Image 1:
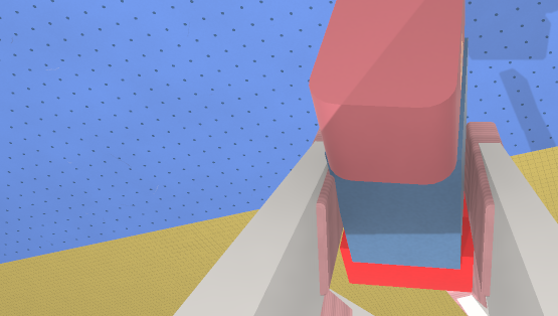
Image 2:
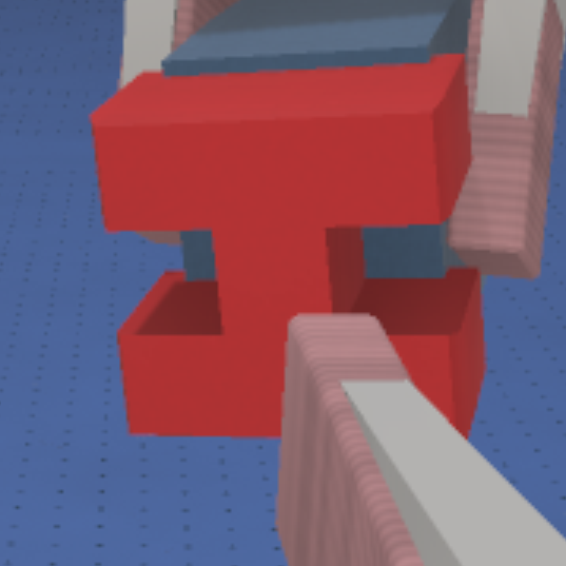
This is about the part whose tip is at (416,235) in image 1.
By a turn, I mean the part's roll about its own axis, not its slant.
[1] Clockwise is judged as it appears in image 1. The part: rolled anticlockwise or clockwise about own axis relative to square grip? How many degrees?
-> Clockwise, 6°

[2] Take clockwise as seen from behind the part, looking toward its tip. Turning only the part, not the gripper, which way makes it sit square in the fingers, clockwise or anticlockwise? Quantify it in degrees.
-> Anticlockwise, 6°

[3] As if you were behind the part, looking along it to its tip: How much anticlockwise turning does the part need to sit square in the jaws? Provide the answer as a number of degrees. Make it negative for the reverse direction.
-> 6

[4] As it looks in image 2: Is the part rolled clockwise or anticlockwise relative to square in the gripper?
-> Anticlockwise
